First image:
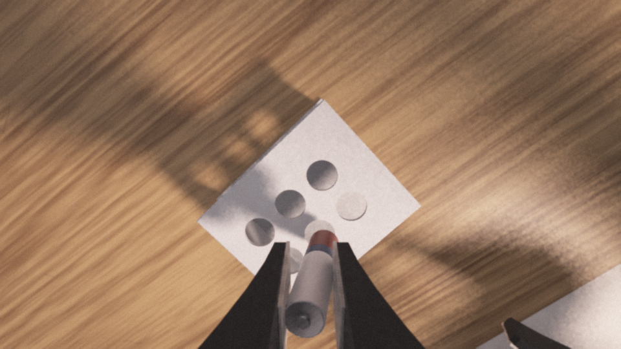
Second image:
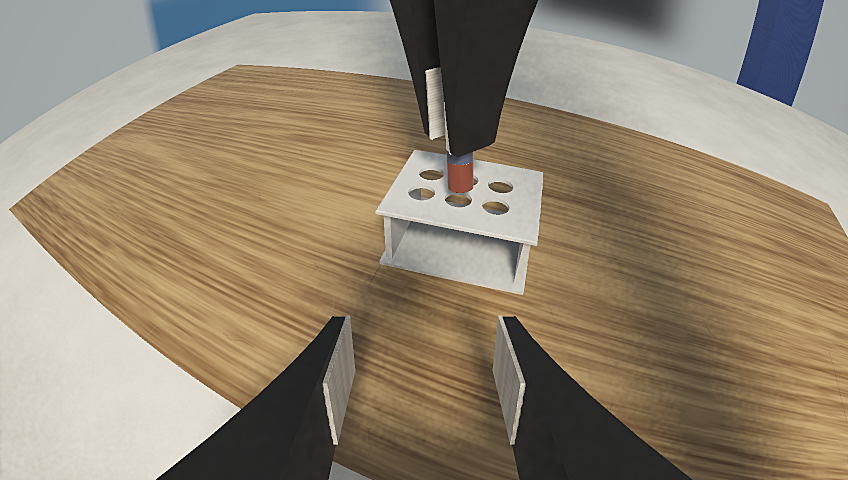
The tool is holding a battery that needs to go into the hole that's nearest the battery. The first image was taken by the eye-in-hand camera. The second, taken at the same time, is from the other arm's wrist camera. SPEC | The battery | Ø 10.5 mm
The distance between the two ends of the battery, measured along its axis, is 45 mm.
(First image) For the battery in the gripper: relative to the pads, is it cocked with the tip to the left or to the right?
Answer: Right
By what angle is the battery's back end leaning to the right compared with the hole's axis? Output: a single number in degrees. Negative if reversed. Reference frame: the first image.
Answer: -9
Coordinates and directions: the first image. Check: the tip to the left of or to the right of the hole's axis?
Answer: Right
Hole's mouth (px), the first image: (319,234)
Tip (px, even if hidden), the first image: (324,242)
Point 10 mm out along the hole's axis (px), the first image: (320,245)
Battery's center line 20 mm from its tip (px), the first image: (317,270)
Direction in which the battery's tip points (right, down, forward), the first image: [0.15, -0.23, 0.96]
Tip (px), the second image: (460,187)
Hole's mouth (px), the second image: (458,199)
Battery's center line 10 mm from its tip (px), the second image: (460,165)
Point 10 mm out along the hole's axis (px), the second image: (460,179)
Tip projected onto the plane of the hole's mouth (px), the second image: (459,201)
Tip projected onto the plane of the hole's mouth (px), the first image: (323,235)
